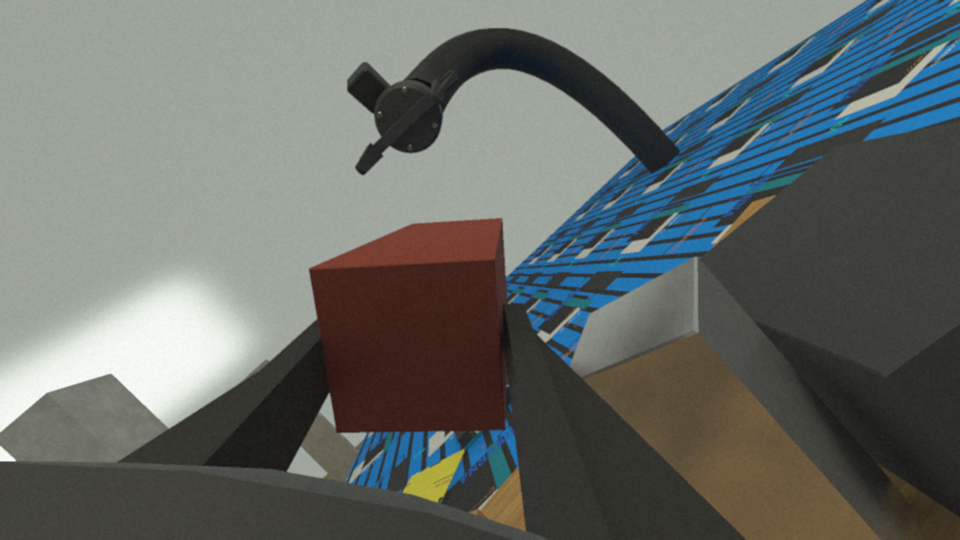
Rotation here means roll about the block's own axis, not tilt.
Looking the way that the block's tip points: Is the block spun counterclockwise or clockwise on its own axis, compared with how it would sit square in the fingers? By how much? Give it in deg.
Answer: Counterclockwise, 3°
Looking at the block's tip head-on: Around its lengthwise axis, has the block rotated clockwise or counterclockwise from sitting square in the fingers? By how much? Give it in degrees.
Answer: Clockwise, 3°
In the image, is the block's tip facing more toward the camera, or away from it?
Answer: Away
